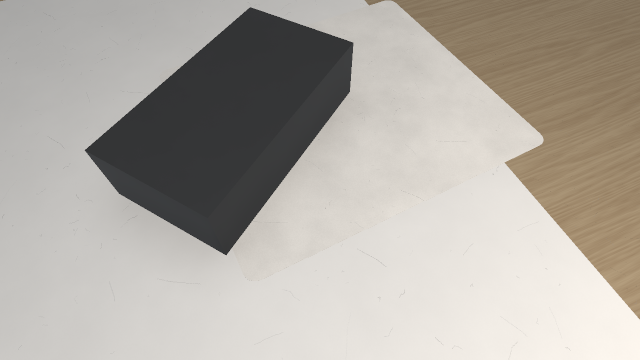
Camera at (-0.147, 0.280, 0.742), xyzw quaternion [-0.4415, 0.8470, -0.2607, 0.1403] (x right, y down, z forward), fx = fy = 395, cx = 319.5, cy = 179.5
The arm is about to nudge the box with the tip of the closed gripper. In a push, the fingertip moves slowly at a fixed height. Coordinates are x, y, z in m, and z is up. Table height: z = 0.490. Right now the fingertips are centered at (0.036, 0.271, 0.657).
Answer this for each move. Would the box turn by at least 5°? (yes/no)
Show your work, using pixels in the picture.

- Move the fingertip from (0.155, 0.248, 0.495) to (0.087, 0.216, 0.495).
Center of mass: (239, 116)
Path: (159, 92) to (226, 122)
Looking along the push, its line passes 0.003 m left of the center of mass.
That leaves almost no lever to turn it.
Answer: no
